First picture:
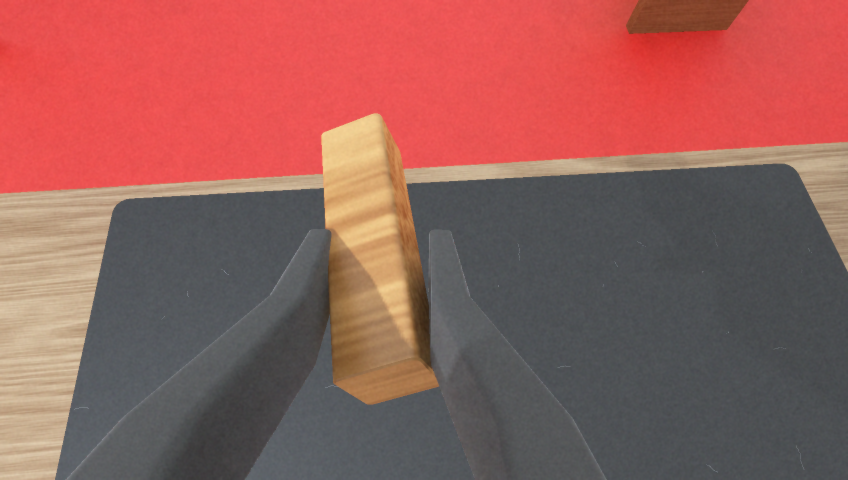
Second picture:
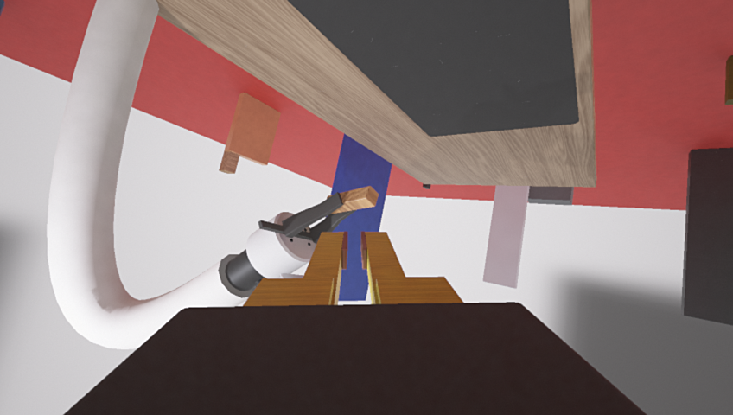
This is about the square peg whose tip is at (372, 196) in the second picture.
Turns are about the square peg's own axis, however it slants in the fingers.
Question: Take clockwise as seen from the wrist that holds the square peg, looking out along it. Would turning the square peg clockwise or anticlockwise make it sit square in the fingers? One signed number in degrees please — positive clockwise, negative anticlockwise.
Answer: 19

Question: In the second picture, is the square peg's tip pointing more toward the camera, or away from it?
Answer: toward

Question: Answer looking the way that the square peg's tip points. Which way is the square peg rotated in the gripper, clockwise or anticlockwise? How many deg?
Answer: 19° anticlockwise
